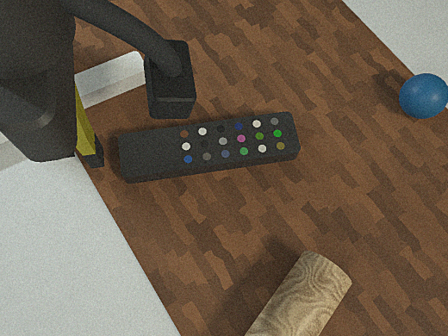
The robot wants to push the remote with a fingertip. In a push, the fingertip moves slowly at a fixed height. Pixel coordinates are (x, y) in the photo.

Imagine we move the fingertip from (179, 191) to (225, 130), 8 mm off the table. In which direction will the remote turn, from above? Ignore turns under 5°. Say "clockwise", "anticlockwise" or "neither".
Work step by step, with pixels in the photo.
In the photo, it goes mostly up.
The center of mass is at (209, 147).
The push's line passes through the center of mass.
Pushing up, through the center of mass, slides it with almost no turn.
Answer: neither
